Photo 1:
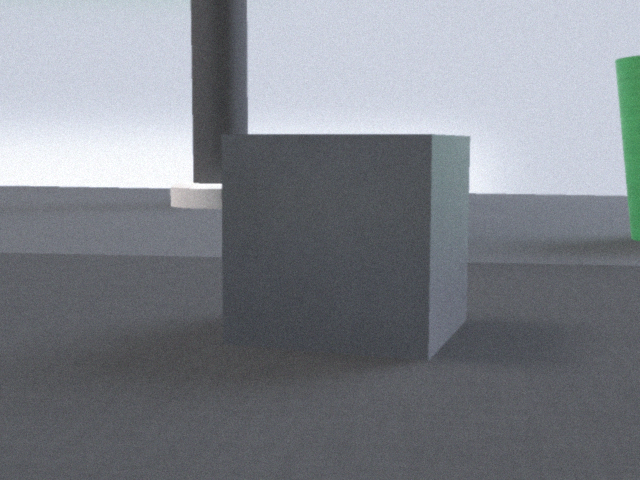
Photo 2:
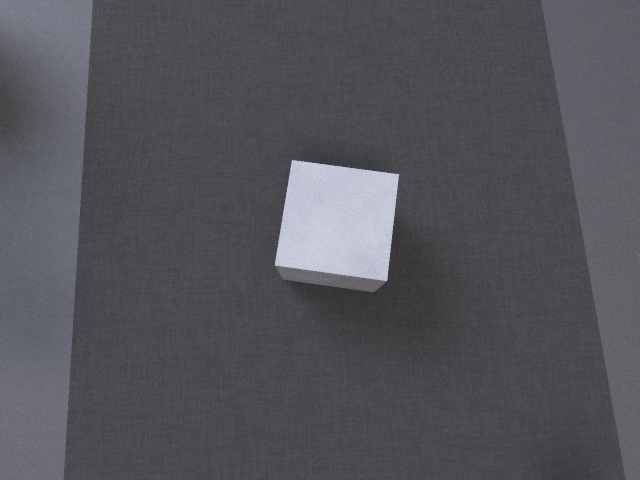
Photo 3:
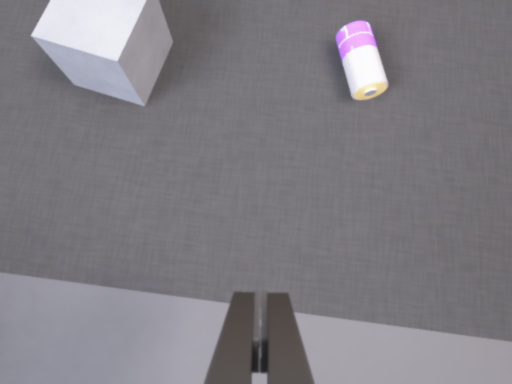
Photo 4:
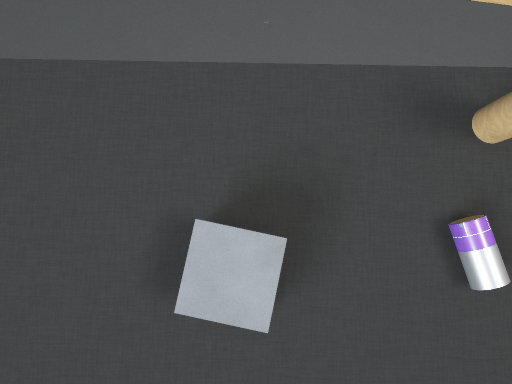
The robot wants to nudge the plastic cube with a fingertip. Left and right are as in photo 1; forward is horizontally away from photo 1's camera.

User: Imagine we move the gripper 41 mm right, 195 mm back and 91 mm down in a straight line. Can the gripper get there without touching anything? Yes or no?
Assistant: Yes
